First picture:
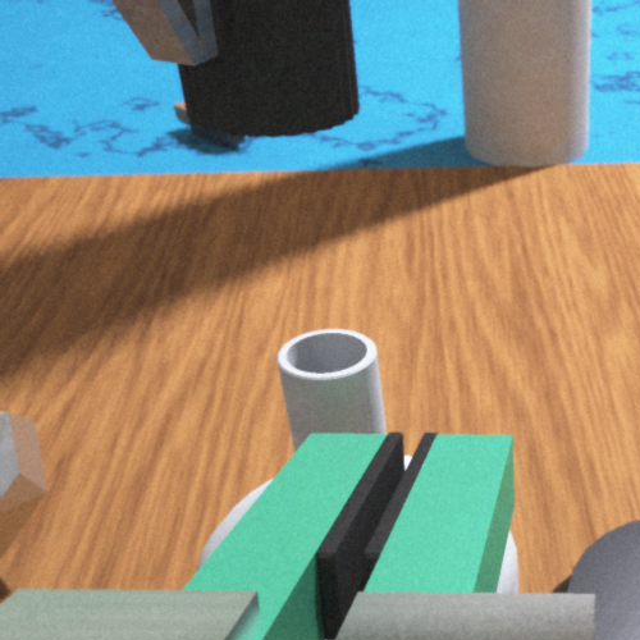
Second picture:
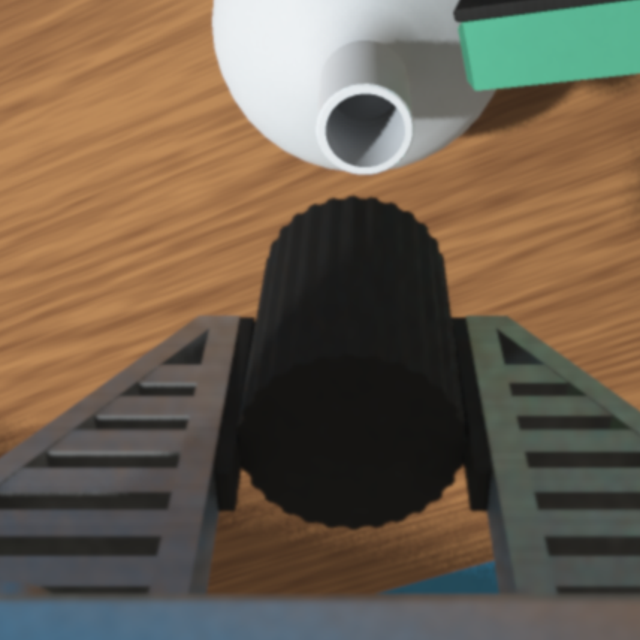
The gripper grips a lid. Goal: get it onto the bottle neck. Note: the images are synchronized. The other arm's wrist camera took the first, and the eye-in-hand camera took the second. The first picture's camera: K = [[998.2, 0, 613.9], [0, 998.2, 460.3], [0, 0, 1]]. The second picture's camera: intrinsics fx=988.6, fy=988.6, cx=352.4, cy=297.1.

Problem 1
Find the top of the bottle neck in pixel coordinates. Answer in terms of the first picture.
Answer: (326, 352)
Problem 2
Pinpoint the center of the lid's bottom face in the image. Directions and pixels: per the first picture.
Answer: (275, 109)
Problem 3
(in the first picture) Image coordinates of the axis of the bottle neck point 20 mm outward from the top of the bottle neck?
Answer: (305, 217)
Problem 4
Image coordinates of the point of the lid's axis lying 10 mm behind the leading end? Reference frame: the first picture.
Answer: (262, 22)
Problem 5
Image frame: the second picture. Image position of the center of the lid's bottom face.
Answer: (355, 276)
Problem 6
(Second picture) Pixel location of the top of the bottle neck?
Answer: (365, 131)
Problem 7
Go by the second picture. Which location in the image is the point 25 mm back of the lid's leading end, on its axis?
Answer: (351, 421)
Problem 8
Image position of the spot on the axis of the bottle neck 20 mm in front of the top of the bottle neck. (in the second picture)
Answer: (366, 199)
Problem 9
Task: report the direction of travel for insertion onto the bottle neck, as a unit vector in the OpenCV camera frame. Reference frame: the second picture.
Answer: [0.00, -0.55, 0.83]
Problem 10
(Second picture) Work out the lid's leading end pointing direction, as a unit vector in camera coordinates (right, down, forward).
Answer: [0.01, -0.54, 0.84]
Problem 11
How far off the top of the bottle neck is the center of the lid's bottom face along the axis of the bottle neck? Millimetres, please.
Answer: 33 mm
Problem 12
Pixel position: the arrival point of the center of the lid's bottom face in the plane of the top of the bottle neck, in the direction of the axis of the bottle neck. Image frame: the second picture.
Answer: (354, 149)
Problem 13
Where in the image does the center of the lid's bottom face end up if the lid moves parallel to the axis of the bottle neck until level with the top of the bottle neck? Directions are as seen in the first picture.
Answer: (313, 344)
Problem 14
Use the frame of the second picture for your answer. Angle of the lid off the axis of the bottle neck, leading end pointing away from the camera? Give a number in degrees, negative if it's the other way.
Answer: 1
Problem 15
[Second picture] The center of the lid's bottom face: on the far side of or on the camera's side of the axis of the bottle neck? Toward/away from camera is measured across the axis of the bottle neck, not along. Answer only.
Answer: Far side
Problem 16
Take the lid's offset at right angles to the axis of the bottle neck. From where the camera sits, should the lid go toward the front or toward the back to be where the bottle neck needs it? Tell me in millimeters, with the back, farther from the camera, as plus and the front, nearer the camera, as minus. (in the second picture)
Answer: -3 mm
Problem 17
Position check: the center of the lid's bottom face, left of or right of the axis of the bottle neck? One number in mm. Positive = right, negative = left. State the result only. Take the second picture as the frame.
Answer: -1
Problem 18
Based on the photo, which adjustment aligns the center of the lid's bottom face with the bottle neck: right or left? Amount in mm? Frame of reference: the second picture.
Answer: Right, 1 mm
